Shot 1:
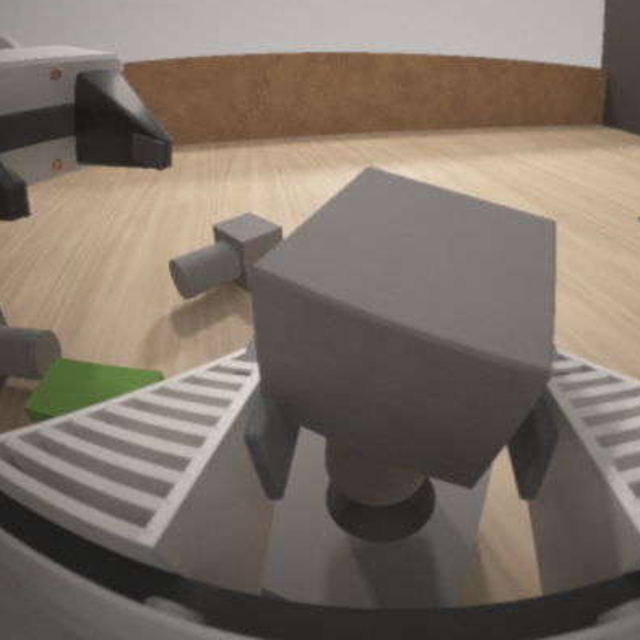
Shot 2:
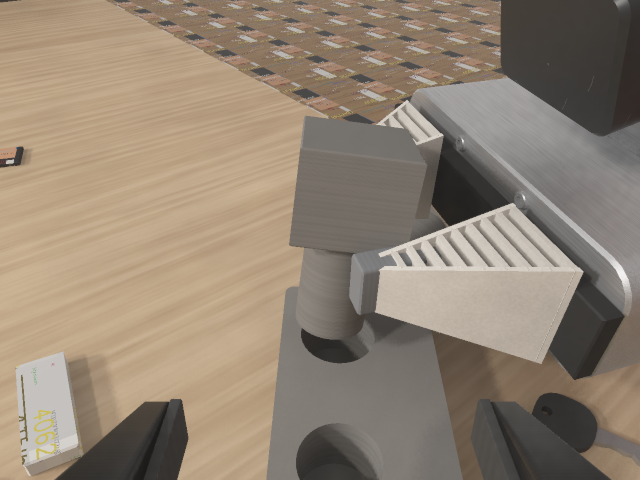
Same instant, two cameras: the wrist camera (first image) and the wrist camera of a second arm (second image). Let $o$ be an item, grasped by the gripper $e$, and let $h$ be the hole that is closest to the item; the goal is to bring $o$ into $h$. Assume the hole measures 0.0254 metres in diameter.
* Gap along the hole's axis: 10.2 mm
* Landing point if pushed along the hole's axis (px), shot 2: x=328, y=338
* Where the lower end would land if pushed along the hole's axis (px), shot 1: x=376, y=482

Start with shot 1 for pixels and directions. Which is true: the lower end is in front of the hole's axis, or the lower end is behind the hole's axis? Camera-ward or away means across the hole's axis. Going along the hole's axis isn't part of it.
Behind
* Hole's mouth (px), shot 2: x=337, y=334
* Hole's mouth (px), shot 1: x=380, y=496
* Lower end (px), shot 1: x=376, y=461

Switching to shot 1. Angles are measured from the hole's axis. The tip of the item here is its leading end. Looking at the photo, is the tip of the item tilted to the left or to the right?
To the left.
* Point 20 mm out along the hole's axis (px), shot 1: x=380, y=451
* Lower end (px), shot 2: x=329, y=317
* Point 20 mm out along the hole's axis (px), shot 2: x=341, y=291

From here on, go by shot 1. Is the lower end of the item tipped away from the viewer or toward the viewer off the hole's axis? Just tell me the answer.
Away
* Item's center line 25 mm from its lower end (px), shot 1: x=392, y=403

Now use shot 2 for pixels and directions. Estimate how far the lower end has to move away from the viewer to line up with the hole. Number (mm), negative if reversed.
2.5

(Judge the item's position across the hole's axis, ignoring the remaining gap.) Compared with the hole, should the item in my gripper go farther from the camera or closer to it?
It should go farther from the camera.

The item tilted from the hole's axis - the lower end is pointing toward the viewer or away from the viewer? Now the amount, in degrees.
10 degrees toward

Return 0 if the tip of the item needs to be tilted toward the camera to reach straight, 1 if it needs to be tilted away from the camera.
1
